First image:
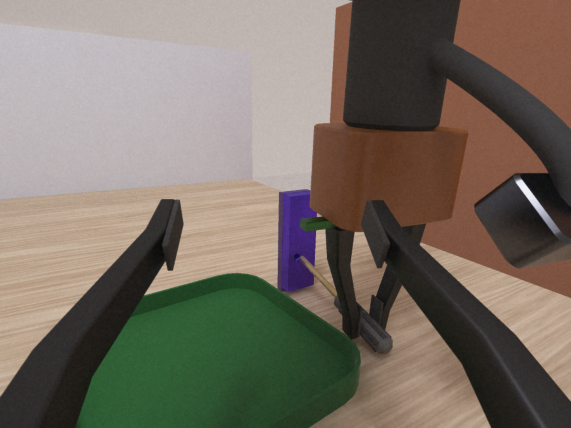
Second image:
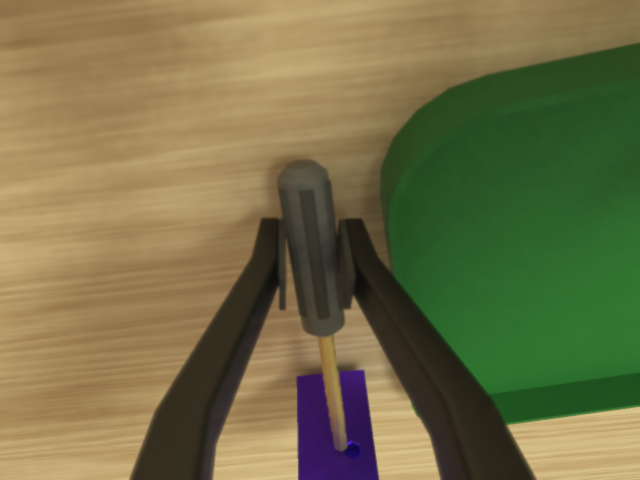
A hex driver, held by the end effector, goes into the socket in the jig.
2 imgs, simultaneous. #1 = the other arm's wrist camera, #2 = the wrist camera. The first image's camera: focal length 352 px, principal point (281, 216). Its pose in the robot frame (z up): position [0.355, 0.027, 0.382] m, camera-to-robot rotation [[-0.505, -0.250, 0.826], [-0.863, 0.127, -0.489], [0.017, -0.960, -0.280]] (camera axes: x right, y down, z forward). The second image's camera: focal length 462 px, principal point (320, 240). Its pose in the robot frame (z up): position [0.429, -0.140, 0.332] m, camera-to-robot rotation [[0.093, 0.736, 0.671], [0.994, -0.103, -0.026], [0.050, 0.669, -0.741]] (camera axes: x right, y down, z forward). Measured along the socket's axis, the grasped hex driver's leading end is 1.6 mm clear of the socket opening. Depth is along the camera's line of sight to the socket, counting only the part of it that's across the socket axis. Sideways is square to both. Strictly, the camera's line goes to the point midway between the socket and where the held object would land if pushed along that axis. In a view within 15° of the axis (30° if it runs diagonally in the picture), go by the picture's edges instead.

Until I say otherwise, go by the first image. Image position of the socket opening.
(296, 256)

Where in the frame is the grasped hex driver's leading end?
(301, 257)

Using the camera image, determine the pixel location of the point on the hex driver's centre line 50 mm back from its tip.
(333, 291)

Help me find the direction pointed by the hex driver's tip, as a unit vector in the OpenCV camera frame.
[-0.50, -0.48, 0.72]

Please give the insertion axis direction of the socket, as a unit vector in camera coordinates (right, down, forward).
[-0.51, -0.25, 0.83]

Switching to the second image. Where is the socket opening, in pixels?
(352, 449)

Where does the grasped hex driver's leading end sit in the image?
(341, 445)

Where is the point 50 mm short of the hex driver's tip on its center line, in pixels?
(326, 345)

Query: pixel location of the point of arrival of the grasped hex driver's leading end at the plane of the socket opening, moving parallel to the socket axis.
(341, 447)

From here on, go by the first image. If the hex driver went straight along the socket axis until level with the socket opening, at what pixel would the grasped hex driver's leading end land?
(300, 257)

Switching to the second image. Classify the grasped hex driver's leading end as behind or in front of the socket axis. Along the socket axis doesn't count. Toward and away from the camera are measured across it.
Behind

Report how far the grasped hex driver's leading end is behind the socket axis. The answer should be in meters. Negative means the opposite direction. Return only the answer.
0.0014

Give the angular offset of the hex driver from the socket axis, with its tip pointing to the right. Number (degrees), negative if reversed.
0

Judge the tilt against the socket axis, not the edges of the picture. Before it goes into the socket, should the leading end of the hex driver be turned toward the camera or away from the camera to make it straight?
away

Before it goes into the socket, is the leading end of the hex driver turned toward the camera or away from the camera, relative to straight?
toward

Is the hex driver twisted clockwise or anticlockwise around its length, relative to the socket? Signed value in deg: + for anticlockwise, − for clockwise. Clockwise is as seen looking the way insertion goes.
-1
